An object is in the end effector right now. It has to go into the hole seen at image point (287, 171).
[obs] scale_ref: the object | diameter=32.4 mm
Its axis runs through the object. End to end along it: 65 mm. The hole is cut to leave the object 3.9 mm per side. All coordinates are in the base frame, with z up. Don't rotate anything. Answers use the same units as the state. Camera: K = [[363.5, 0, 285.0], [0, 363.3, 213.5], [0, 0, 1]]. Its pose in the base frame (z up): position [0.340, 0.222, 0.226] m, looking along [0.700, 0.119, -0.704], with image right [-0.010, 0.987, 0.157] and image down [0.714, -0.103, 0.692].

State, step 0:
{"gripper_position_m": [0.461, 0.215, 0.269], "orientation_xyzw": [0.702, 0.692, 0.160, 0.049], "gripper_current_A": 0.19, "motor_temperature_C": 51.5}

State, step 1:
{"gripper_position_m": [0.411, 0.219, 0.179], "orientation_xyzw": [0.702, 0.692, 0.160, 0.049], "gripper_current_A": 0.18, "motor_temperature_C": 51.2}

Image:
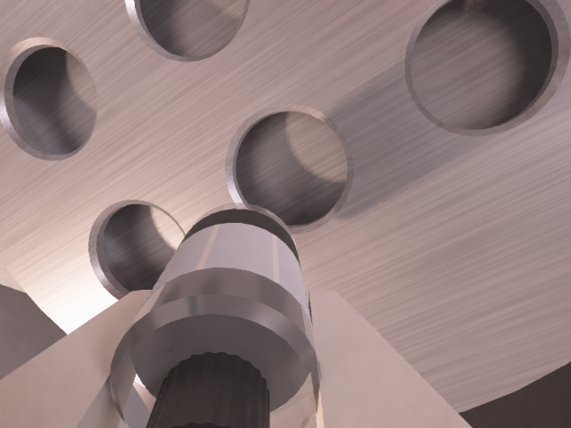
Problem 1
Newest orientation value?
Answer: [0.702, 0.692, 0.160, 0.049]

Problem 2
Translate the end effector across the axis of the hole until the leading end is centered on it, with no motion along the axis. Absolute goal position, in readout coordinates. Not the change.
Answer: [0.391, 0.229, 0.170]

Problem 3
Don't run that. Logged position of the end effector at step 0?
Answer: [0.461, 0.215, 0.269]

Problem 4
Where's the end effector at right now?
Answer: [0.411, 0.219, 0.179]

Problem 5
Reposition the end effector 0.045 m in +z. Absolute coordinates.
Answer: [0.411, 0.219, 0.224]
